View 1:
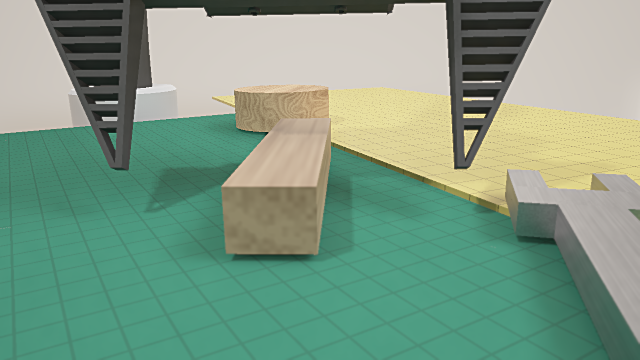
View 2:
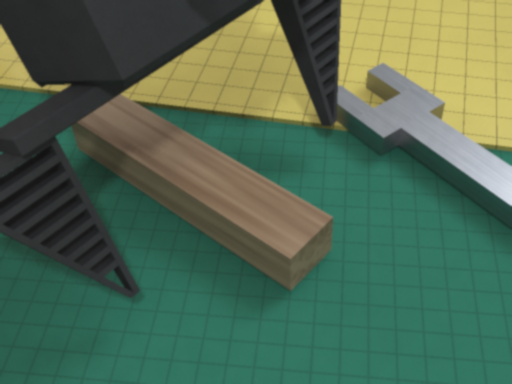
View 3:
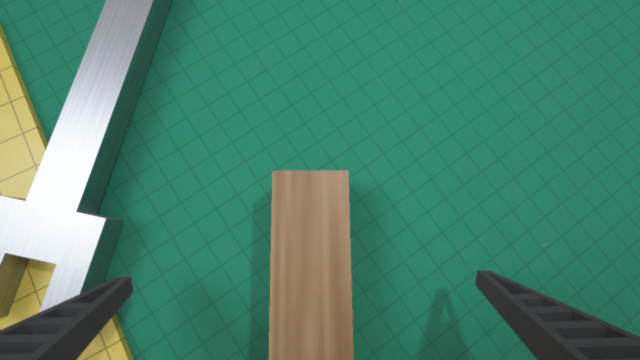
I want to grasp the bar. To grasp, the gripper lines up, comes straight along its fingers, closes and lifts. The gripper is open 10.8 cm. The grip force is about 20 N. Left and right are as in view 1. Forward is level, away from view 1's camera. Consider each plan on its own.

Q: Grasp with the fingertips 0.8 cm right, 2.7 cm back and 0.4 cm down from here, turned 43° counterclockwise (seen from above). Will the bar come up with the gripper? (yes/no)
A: no

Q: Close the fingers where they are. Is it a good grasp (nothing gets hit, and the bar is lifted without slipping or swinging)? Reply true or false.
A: true

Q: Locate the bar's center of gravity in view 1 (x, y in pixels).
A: (293, 165)

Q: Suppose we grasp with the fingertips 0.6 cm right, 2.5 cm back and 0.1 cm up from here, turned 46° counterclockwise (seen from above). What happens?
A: It slips out as the fingers close.

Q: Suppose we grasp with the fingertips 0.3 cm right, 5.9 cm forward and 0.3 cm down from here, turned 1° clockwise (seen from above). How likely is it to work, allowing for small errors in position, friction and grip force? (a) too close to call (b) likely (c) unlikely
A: b

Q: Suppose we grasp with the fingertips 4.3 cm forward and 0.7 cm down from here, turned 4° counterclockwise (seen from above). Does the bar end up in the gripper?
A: Yes

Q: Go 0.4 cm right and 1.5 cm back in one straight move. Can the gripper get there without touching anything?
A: Yes

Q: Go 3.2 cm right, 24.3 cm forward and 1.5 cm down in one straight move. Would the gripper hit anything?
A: Yes.

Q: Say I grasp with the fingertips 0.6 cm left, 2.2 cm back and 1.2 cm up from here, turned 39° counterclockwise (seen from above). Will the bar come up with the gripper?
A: No.

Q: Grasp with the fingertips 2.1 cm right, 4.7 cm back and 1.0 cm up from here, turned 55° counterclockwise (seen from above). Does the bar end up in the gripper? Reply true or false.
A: false

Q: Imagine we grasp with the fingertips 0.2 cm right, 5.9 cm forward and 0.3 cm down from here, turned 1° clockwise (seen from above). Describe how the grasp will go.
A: It's held firmly, and lifts cleanly.

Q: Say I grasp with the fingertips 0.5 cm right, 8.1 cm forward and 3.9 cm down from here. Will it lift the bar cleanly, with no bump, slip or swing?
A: No
